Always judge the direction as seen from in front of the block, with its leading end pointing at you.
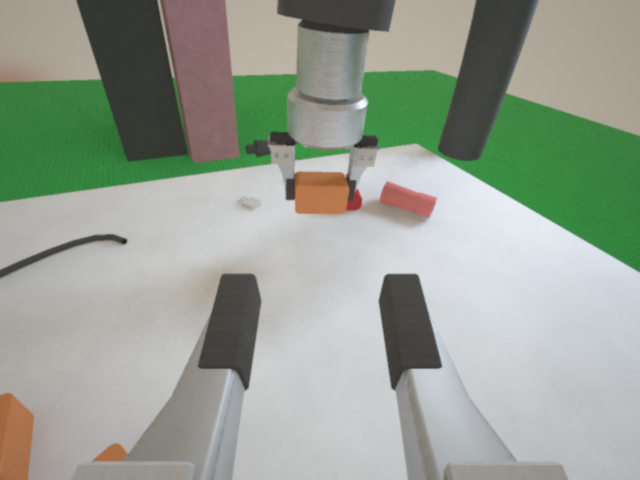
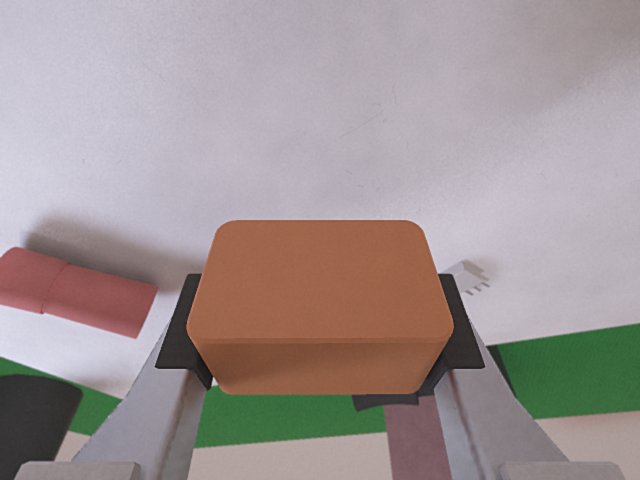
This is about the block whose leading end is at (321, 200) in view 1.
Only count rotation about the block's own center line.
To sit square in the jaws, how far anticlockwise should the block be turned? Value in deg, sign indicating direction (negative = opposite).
-0.2
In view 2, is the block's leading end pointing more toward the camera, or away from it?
Toward
